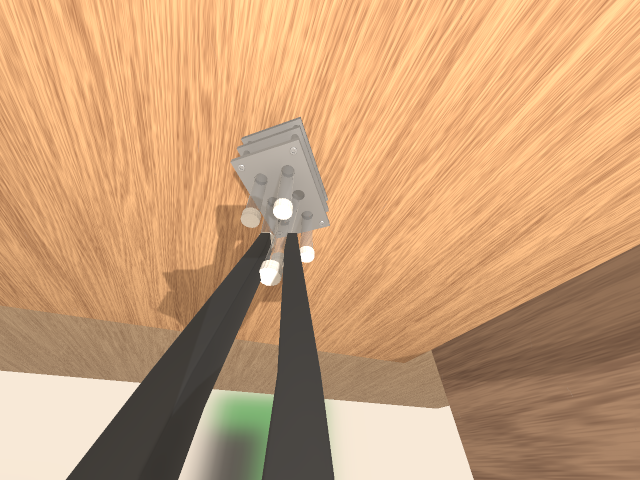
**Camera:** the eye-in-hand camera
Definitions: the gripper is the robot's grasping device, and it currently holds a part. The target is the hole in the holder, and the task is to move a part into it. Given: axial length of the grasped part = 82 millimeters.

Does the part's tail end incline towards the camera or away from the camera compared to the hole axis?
towards

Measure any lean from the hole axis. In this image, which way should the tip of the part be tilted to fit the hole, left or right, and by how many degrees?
Left, 6 degrees

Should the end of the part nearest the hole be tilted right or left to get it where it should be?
left
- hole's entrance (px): [298, 195]
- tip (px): [293, 203]
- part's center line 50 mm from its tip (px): [281, 239]
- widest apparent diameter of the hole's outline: 12 px
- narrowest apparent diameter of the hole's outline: 10 px
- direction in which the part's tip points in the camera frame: [0.07, -0.57, 0.82]
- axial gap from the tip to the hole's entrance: 9.7 mm
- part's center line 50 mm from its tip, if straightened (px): [289, 254]
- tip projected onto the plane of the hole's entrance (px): [294, 195]
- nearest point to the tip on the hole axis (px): [297, 202]
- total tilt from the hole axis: 13°
